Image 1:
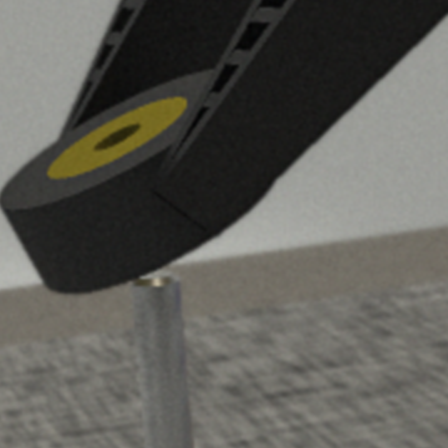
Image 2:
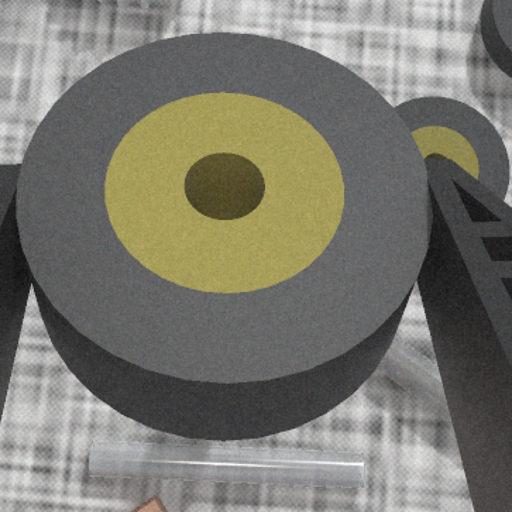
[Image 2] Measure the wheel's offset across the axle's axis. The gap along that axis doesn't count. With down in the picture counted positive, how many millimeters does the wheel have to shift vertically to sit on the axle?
-2 mm
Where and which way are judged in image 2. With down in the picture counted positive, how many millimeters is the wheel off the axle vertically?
2 mm
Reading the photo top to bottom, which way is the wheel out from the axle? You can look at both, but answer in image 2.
Toward the bottom
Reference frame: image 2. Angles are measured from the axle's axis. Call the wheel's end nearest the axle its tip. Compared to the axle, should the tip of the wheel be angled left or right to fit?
Right.
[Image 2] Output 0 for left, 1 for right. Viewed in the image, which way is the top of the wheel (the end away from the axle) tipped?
1
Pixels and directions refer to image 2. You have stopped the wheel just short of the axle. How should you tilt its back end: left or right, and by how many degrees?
Left, 2°
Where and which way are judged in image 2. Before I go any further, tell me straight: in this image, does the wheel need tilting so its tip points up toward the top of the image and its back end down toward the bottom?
Yes
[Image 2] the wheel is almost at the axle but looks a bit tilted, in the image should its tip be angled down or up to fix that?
its tip should be angled up.
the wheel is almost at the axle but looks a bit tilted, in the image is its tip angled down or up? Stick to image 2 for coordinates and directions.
its tip is angled down.
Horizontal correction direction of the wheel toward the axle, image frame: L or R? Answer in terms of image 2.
R
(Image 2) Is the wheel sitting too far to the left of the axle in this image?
Yes
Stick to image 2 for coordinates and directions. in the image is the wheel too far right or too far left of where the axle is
too far left
